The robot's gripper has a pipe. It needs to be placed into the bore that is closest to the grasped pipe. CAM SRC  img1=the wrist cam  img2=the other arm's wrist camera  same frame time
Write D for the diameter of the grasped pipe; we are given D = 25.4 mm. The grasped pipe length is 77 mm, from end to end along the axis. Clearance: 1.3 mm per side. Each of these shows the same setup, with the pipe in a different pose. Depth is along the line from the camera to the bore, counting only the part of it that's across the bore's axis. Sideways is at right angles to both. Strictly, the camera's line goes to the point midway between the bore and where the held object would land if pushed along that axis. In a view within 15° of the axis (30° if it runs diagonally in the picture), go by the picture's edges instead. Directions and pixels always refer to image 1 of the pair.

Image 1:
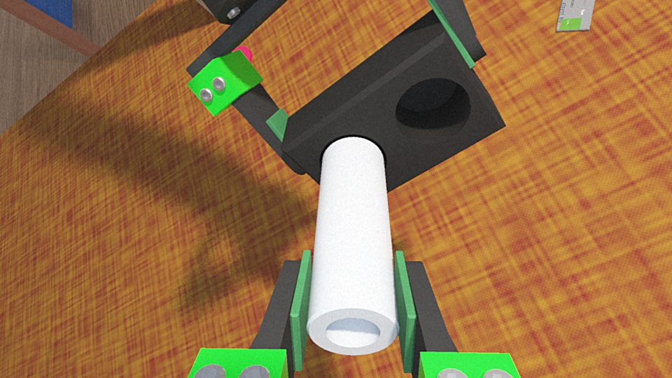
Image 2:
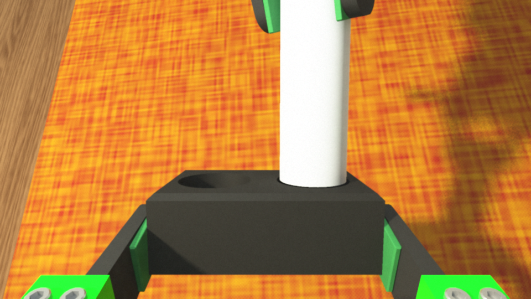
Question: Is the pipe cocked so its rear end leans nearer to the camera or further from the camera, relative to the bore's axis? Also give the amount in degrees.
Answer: 0°
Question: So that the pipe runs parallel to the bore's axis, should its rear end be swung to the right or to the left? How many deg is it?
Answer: 0°
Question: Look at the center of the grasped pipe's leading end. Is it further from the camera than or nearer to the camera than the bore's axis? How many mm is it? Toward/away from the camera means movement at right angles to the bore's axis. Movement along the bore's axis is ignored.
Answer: 0.0 mm

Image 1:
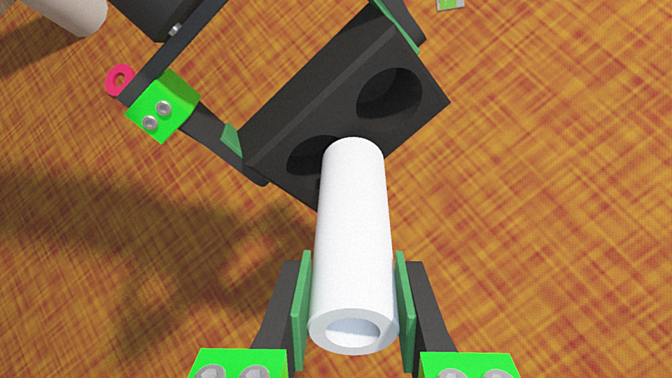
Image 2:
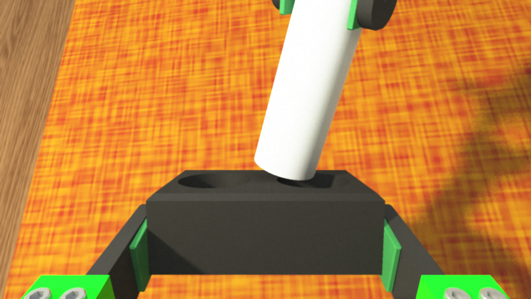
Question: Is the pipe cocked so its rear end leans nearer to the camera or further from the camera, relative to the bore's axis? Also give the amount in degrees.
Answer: Nearer, 8°
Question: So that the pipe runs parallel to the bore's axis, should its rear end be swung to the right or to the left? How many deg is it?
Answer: Right, 18°

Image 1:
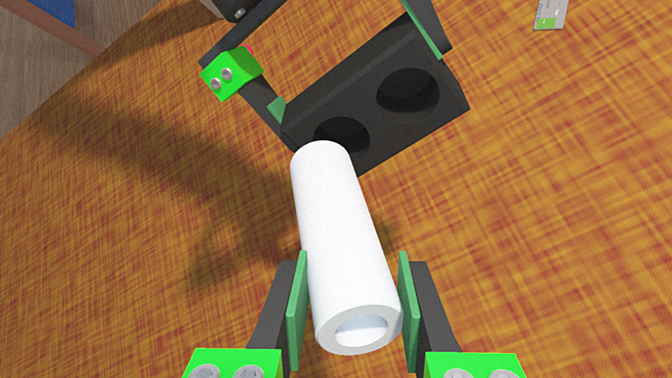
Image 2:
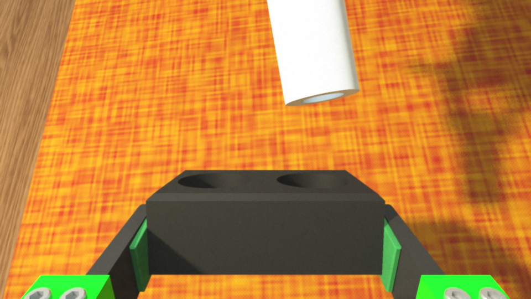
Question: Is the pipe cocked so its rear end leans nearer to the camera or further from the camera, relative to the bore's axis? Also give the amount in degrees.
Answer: Nearer, 2°
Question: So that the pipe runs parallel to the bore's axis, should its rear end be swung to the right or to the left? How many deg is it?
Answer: Left, 12°
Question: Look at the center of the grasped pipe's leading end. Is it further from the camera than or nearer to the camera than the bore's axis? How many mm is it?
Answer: Nearer, 7.6 mm

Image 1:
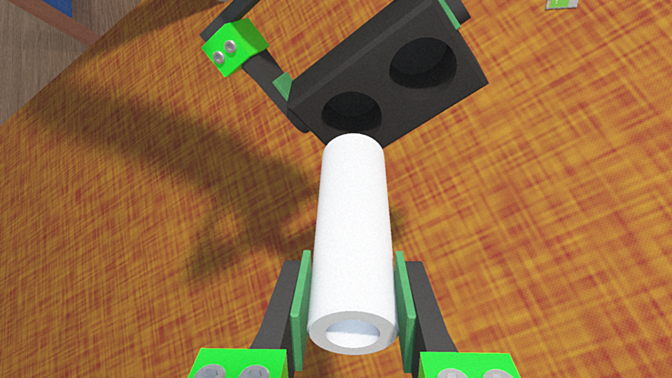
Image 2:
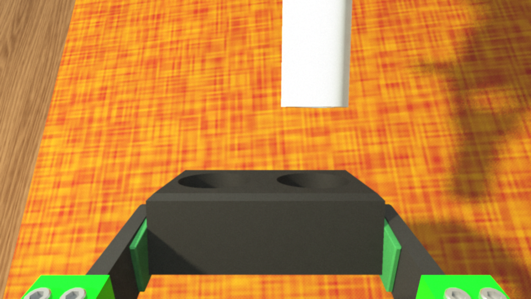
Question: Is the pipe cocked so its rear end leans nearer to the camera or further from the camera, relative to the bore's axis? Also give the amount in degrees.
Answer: Further, 1°
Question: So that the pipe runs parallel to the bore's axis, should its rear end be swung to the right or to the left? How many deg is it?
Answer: 0°
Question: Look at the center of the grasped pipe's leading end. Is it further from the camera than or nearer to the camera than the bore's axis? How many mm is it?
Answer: Further, 1.8 mm

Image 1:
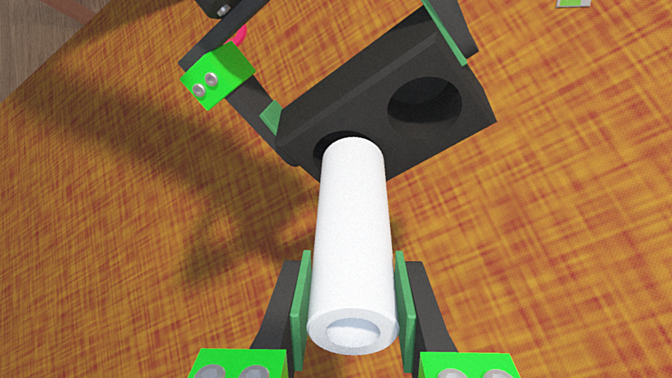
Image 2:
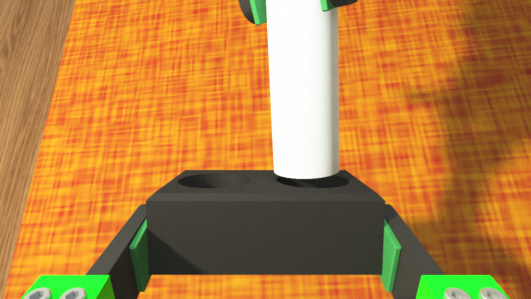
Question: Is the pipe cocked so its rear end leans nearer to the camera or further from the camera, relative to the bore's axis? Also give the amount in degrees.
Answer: Nearer, 5°
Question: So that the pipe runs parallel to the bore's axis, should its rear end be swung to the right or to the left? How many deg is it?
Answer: 0°
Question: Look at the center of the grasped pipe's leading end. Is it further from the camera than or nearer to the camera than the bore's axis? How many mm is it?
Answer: Further, 0.1 mm
